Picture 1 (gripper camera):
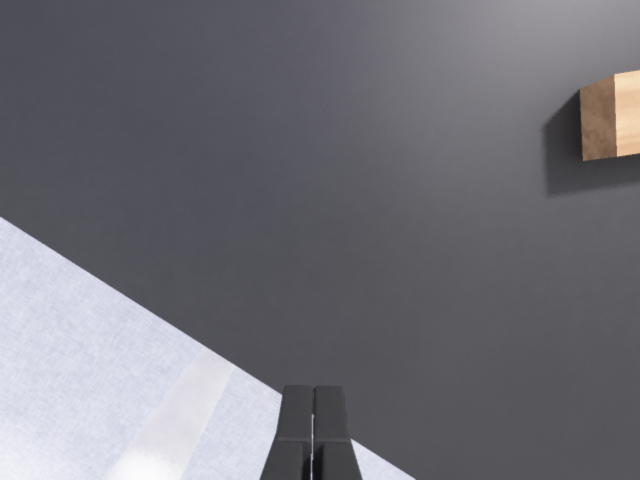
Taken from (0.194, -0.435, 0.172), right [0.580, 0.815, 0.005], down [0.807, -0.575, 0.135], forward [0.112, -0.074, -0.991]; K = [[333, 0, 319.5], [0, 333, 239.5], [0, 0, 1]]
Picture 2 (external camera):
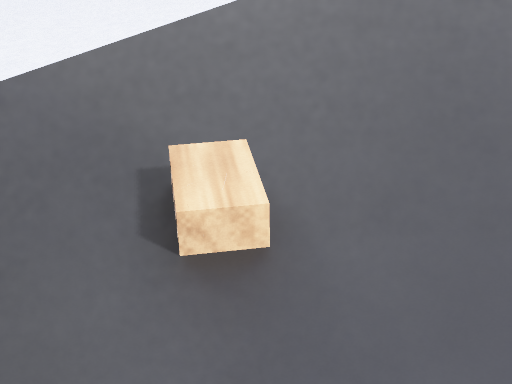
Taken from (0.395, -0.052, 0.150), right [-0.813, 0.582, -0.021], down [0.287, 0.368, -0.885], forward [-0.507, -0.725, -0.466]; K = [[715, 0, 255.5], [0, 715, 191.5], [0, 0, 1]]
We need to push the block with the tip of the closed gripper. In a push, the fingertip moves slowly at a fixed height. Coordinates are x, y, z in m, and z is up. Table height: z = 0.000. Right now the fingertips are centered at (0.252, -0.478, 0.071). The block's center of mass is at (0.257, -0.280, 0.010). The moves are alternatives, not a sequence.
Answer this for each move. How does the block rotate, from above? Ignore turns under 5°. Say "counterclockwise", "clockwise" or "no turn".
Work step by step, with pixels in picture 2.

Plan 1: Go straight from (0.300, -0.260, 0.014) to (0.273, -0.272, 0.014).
Center of mass: (215, 192)
Path: (145, 237) to (190, 202)
The line of the push goes through the center of mass.
The fingertip meets that side 52° from head-on, so it slides along it, and the force ends up right of the center of mass.
That turns it counterclockwise.
Answer: counterclockwise

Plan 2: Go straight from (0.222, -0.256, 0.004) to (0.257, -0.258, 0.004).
Center of mass: (215, 192)
Path: (314, 201) to (244, 226)
Looking along the push, its line passes 0.022 m left of the center of mass.
Pushing on the left turns it clockwise.
Answer: clockwise

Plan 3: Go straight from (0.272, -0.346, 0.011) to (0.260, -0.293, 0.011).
Center of mass: (215, 192)
Path: (113, 149) to (192, 182)
Looking along the push, its line passes 0.001 m right of the center of mass.
The fingertip meets that side 50° from head-on, so it slides along it, and the force ends up left of the center of mass.
That turns it clockwise.
Answer: clockwise

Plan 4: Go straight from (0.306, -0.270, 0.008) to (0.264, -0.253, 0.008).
Center of mass: (215, 192)
Path: (120, 244) to (237, 229)
Looking along the push, its line passes 0.029 m right of the center of mass.
Pushing on the right turns it counterclockwise.
Answer: counterclockwise

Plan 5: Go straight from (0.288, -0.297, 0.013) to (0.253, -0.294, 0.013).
Center of mass: (215, 192)
Path: (130, 193) to (205, 172)
Looking along the push, its line passes 0.014 m left of the center of mass.
Pushing on the left turns it clockwise.
Answer: clockwise

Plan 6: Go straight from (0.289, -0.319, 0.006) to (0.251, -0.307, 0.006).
Center of mass: (215, 192)
Path: (106, 189) to (195, 175)
Looking along the push, its line passes 0.027 m left of the center of mass.
Pushing on the left turns it clockwise.
Answer: clockwise
